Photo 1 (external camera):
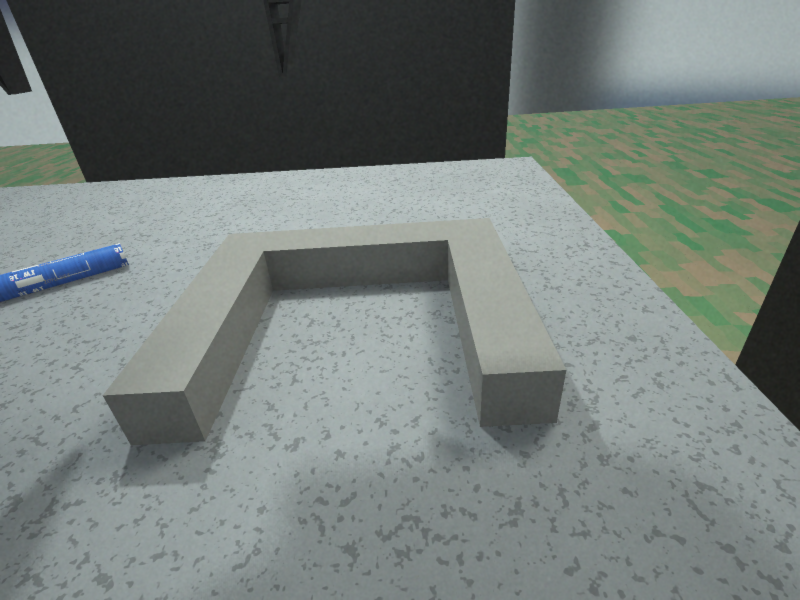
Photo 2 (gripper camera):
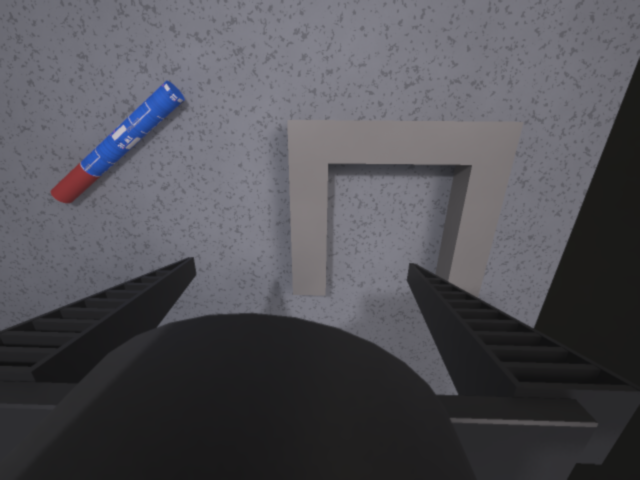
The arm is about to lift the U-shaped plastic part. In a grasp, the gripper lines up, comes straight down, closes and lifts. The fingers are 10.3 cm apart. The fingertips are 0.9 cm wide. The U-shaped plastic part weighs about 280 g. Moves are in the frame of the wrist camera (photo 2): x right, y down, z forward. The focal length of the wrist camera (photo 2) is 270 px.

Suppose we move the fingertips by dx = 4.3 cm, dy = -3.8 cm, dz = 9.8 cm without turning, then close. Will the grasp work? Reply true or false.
false

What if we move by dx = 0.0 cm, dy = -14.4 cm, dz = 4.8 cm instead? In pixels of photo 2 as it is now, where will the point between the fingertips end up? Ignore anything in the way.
(306, 43)

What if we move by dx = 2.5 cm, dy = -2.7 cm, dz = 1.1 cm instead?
(349, 214)

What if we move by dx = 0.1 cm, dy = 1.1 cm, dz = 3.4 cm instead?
(307, 280)

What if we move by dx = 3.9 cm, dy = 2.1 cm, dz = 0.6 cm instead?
(378, 308)

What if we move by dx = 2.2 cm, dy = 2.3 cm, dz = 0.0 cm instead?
(346, 315)

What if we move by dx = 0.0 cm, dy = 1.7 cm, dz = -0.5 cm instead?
(300, 307)

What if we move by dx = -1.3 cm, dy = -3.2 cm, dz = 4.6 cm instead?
(286, 212)

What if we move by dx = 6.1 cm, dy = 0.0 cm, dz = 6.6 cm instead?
(391, 259)
